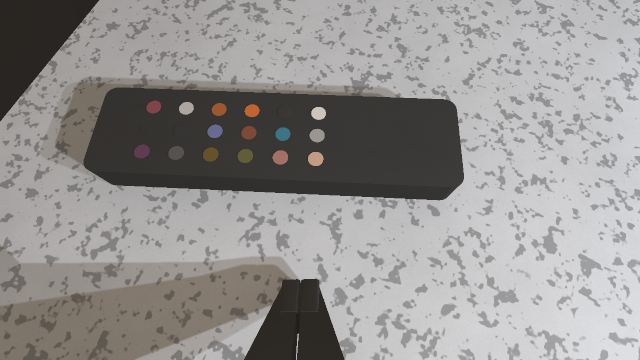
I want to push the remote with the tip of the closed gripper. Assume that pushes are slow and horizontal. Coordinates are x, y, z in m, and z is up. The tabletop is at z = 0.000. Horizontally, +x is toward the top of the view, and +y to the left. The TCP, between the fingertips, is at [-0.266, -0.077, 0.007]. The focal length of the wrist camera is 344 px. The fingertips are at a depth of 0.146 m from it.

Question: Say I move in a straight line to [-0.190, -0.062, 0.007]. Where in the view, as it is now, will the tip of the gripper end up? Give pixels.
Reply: [273, 131]

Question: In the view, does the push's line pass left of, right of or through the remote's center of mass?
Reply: Through it

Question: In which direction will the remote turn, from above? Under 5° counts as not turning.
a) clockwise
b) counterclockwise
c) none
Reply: c

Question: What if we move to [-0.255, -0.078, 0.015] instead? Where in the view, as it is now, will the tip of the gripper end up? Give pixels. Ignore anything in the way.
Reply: [302, 259]

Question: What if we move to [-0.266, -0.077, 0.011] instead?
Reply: [300, 288]

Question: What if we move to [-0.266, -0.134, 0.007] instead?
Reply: [435, 289]

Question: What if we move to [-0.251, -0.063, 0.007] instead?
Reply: [269, 253]

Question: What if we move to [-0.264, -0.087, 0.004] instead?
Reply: [324, 283]
